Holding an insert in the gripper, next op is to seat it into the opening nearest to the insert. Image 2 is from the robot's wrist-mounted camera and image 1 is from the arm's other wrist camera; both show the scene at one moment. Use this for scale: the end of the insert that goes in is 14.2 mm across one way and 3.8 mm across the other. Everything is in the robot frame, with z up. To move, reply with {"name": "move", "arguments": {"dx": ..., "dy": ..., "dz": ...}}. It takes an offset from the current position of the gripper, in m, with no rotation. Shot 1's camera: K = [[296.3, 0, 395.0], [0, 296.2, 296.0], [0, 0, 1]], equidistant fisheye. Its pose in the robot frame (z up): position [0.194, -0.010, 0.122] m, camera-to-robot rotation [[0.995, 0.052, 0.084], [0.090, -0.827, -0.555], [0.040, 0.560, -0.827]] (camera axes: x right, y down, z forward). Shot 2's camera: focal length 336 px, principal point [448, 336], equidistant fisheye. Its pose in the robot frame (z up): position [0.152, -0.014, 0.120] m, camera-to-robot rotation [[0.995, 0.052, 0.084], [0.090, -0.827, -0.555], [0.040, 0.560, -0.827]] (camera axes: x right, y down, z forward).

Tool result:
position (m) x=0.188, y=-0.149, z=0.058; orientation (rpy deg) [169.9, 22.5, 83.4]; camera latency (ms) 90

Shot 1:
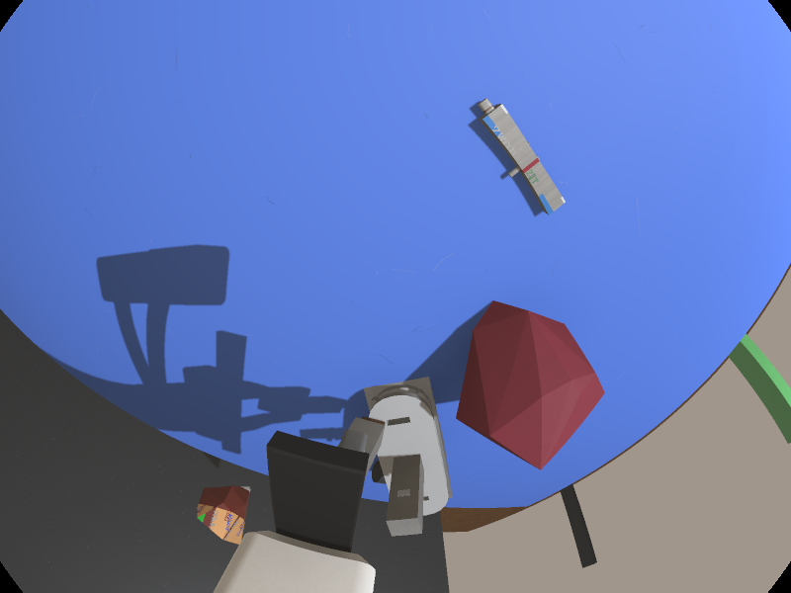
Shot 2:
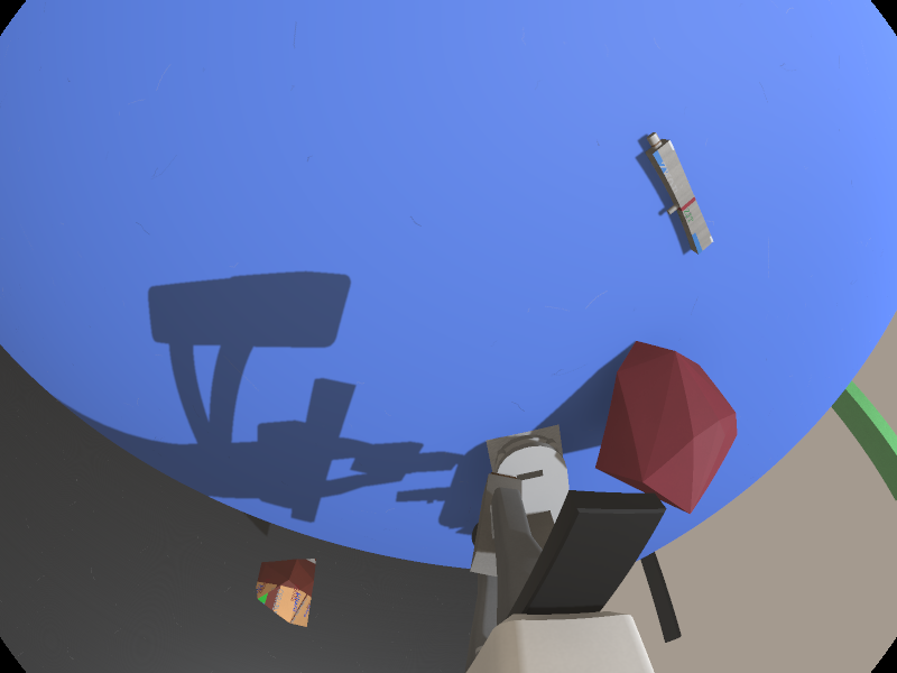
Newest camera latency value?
90 ms

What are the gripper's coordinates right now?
x=0.188, y=-0.149, z=0.058

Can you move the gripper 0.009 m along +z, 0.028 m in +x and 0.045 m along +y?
{"name": "move", "arguments": {"dx": 0.028, "dy": 0.045, "dz": 0.009}}
